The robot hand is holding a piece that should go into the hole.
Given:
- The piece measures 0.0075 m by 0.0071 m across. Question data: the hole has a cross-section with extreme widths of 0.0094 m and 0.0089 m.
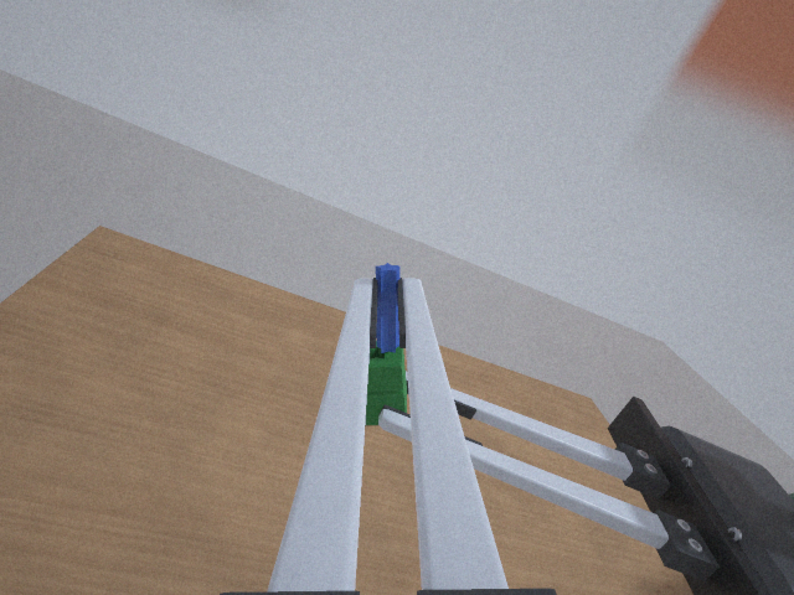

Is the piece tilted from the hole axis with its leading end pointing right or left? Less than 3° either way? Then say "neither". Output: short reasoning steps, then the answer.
Leading end at [388, 348]
20 mm back along its center line: [388, 291]
If it were straight, that would be at [382, 292]
The difference has a component of 5.2 px right
At about 3.24 px/mm, that's 5.2 / 3.24 = 1.6 mm
Its back end leans asin(1.6 / 20) = 5° that way, so its leading end points left
Answer: Left

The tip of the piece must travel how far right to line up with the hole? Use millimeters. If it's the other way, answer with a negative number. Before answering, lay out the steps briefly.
Leading end at [388, 348], hole at [376, 353]
Gap along the axis ≈ 2.5 mm
Pushed straight in, it lands at [388, 354]
Its miss has a component of 11.8 px right
Scale that way ≈ 3.05 px/mm
Offset = 11.8 / 3.05 = 3.9 mm
Answer: -3.9

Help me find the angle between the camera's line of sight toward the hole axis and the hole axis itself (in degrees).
60°

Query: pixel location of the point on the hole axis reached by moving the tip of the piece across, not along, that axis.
[376, 346]
